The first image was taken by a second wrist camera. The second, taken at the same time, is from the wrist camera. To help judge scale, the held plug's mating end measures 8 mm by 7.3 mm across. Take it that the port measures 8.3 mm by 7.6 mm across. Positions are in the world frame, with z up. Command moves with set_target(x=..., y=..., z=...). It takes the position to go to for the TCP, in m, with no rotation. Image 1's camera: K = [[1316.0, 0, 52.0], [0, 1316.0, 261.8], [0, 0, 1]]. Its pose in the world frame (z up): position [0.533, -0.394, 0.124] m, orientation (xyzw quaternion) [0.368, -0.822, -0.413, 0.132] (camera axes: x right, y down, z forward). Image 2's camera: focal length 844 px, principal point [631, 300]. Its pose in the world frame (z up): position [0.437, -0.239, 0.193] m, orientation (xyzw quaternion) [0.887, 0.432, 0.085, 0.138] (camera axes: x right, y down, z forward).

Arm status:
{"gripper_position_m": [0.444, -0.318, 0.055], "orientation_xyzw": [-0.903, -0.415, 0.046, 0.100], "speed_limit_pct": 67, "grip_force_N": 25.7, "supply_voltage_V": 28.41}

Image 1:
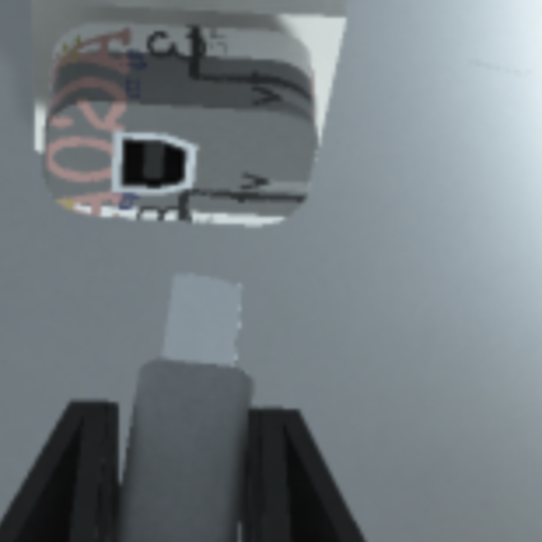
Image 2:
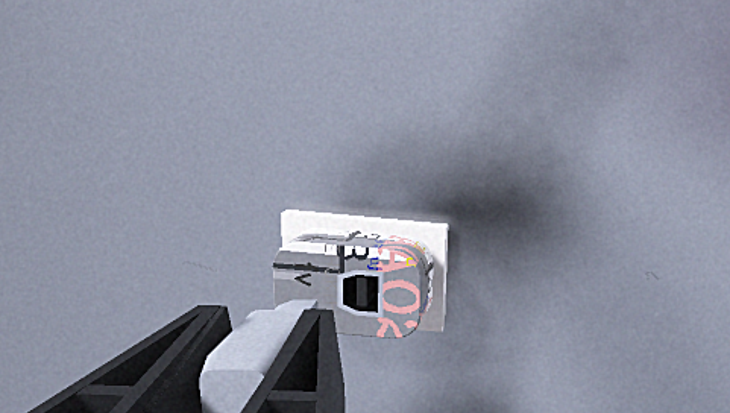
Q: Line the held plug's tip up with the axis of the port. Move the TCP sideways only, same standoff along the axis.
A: set_target(x=0.449, y=-0.313, z=0.055)
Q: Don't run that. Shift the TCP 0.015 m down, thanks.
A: set_target(x=0.444, y=-0.318, z=0.040)
